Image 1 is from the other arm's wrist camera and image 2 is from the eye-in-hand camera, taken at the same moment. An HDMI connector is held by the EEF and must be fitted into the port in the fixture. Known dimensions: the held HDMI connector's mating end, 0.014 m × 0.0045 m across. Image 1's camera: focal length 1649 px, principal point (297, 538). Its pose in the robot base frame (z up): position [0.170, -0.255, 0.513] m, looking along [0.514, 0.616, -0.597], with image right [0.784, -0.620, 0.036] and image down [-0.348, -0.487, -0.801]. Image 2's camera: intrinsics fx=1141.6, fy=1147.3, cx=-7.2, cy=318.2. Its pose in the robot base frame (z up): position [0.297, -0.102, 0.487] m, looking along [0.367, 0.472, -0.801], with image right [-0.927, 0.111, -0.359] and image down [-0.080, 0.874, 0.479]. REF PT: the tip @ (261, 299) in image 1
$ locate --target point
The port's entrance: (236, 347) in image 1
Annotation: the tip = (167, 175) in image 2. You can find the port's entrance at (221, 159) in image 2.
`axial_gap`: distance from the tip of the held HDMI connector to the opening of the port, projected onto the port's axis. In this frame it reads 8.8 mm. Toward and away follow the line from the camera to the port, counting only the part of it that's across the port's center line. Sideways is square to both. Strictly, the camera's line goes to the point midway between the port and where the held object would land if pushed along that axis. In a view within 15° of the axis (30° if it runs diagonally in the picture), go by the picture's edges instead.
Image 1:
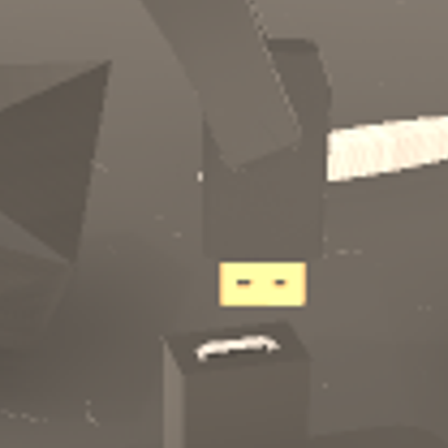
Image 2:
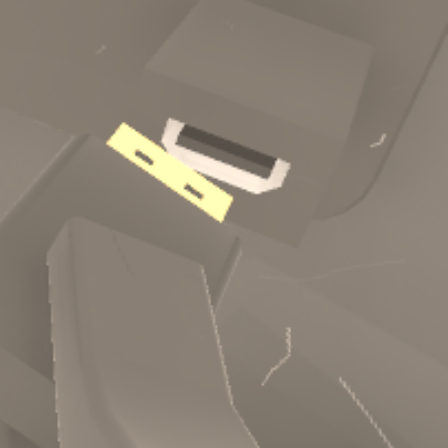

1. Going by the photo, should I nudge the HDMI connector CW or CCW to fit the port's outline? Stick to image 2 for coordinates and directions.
Nudge it 15° CCW.
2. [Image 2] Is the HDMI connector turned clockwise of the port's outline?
Yes.
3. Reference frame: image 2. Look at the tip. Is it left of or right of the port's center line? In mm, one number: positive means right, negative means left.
-4.3
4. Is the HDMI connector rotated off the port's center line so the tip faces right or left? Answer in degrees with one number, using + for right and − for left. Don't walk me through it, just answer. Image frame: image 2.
0
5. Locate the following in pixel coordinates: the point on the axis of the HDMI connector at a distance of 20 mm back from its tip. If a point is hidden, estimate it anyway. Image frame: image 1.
(264, 192)
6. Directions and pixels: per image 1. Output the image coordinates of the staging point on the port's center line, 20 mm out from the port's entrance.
(238, 243)
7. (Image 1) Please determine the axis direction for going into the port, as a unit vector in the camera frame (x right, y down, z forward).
[-0.04, 0.80, 0.60]
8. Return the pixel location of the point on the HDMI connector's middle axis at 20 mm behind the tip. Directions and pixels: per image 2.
(116, 257)
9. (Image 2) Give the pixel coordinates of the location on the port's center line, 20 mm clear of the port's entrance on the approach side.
(181, 234)
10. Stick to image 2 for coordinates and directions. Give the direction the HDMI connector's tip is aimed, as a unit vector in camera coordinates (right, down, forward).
[0.36, -0.48, 0.80]
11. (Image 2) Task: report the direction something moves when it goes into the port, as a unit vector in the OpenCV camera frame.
[0.36, -0.48, 0.80]
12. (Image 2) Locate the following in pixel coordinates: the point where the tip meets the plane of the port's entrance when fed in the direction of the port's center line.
(185, 145)
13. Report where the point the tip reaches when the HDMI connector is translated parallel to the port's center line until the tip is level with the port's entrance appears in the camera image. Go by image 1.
(260, 344)
